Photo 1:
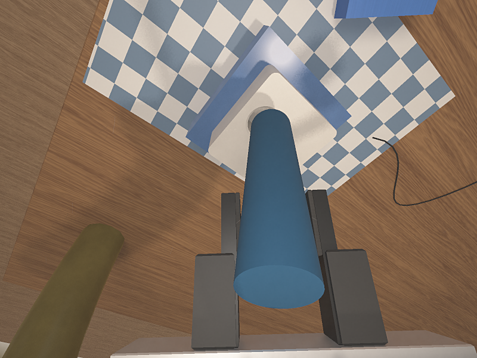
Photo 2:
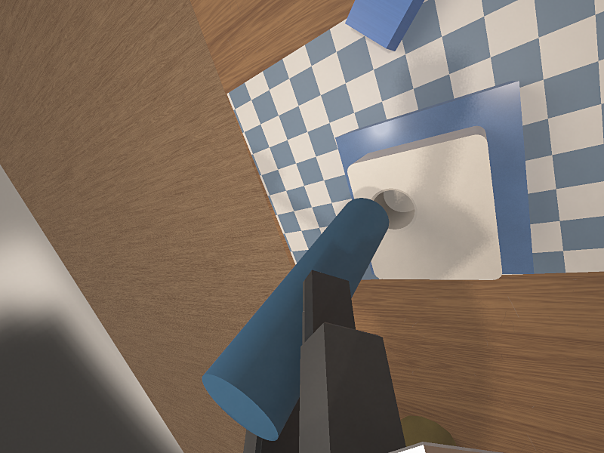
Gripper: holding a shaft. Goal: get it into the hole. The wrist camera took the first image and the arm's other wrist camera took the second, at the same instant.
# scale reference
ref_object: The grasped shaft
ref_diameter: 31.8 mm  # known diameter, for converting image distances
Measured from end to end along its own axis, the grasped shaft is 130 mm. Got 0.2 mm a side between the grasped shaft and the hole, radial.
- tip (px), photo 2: (364, 219)
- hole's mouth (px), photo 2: (391, 211)
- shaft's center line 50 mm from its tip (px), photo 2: (334, 264)
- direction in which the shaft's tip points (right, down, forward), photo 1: [0.09, -0.62, 0.78]
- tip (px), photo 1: (270, 128)
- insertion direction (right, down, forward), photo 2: [0.48, -0.41, 0.78]
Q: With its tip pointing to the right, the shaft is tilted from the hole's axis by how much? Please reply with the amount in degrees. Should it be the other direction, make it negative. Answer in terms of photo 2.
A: 1
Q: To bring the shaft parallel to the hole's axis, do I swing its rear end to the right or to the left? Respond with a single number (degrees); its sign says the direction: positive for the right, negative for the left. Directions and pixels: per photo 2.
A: 1
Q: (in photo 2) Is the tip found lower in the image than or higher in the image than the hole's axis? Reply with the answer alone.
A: higher
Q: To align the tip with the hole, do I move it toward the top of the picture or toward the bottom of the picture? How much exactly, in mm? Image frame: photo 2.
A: down, 6 mm
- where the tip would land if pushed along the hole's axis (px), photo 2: (379, 200)
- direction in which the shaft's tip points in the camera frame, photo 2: [0.49, -0.50, 0.71]
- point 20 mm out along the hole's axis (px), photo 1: (266, 133)
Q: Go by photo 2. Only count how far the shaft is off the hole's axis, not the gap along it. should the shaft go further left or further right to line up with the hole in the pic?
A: further right
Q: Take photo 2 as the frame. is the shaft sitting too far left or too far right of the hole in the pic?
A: too far left
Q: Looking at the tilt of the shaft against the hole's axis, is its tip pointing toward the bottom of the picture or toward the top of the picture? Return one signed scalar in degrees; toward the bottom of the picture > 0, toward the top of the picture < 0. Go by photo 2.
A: -7
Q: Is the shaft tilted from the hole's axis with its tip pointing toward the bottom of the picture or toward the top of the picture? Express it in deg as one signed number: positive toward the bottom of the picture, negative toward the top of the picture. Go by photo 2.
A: -7
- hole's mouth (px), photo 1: (264, 124)
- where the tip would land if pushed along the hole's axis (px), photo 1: (265, 112)
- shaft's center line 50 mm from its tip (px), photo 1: (272, 163)
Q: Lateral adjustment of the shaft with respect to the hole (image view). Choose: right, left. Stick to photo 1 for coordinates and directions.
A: Left
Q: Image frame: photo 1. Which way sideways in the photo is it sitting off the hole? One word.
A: right
